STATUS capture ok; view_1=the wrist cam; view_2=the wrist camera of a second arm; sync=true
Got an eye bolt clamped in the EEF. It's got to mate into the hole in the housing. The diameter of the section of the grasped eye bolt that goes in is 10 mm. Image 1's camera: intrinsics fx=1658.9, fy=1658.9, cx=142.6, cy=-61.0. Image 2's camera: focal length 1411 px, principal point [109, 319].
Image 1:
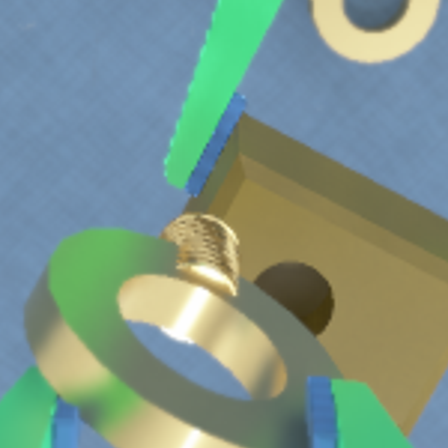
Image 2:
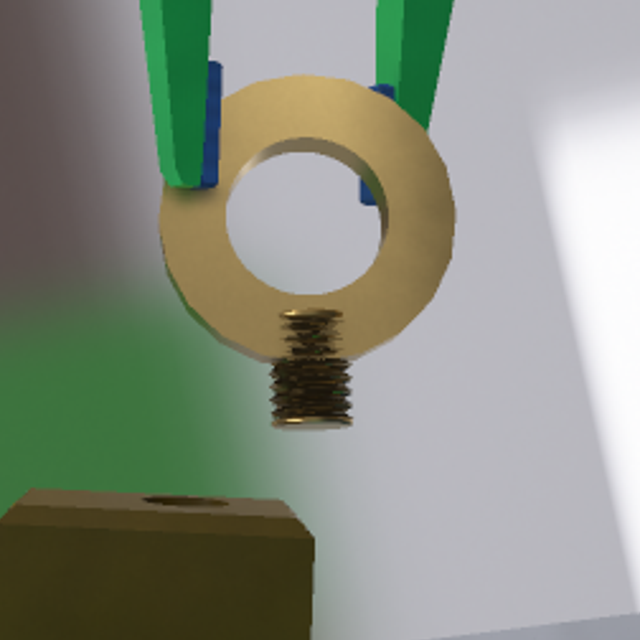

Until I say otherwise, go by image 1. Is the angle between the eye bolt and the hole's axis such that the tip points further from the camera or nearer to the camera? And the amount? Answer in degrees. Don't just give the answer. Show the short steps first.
If it were straight, the eye bolt would be seen about 17° from end-on
It's seen about 26° from end-on
Its rear end leans 26 - 17 = 9° further from the camera, so its tip points nearer to the camera
Final answer: 9 deg nearer
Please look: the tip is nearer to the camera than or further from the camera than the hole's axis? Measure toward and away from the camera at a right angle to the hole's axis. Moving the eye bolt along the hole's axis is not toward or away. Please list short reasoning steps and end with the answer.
Image 1: tip at [197, 249], hole at [290, 303]
Image 2: tip at [312, 426], hole at [185, 501]
Let g be the gap along the axis, d the offset away from image 1's camera, and s the offset to the right in image 1
s ≈ -10.9 mm
In image 1 it looks -7.1 mm out along the axis: 0.32 g + 0.94 d + 0.08 s = -7.1
In image 2 it looks 9.4 mm out along the axis: 0.99 g + 0.09 d - 0.06 s = 9.4
Solving: g = 9.7 mm, d = -9.9 mm
Final answer: Nearer
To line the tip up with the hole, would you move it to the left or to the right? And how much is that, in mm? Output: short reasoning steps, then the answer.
Tip at [197, 249], hole at [290, 303]
Gap along the axis ≈ 9.8 mm
Pushed straight in, it lands at [199, 226]
Its miss has a component of 89.0 px to the left
Scale that way ≈ 8.19 px/mm
Offset = 89.0 / 8.19 = 10.9 mm
Final answer: 10.9 mm right
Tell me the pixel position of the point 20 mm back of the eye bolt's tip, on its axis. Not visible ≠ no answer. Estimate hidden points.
[191, 335]
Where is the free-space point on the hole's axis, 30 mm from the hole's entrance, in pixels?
[302, 396]
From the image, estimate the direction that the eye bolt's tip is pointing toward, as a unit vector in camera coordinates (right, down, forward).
[0.07, -0.27, 0.96]
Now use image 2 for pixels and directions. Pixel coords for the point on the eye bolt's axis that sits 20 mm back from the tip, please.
[305, 259]
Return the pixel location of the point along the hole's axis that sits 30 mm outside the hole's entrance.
[195, 251]
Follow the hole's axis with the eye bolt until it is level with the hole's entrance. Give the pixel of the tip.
[308, 510]
